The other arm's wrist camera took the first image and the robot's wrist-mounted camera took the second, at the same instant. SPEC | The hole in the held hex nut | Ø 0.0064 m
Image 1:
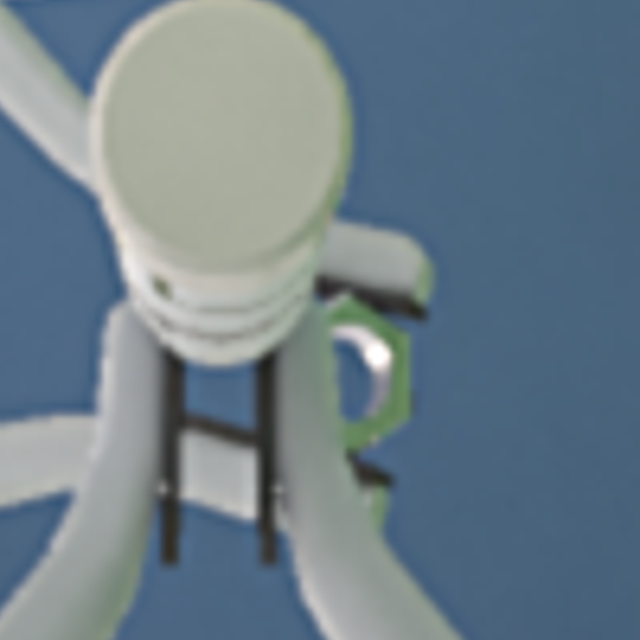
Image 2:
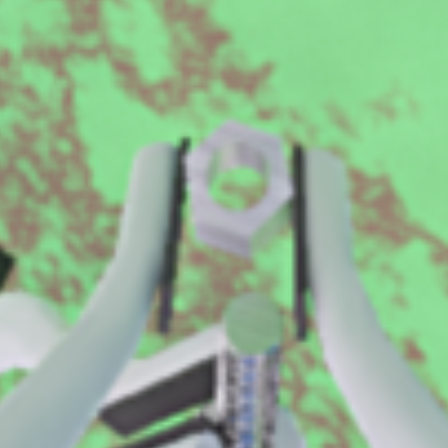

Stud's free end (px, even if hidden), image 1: (220,303)
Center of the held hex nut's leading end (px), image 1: (350,372)
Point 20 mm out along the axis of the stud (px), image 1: (220,335)
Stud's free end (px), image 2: (252,323)
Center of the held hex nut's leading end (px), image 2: (239,200)
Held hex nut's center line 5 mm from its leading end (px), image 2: (238,176)
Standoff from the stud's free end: 0.9 mm
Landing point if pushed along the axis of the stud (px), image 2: (239,206)
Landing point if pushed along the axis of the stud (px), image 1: (350,371)
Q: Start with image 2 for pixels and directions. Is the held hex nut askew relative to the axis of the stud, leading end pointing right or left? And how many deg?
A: Right, 3.0°
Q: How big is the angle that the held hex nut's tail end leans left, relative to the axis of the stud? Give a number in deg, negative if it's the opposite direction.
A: 3.0
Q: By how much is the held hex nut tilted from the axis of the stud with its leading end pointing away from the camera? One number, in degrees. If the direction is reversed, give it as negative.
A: 8.7
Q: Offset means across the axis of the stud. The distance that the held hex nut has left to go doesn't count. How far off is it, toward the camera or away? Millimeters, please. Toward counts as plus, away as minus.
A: -10.8 mm
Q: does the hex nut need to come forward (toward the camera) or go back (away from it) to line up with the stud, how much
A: forward, 10.8 mm
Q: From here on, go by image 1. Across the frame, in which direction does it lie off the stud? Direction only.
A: right
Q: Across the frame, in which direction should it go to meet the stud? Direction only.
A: left
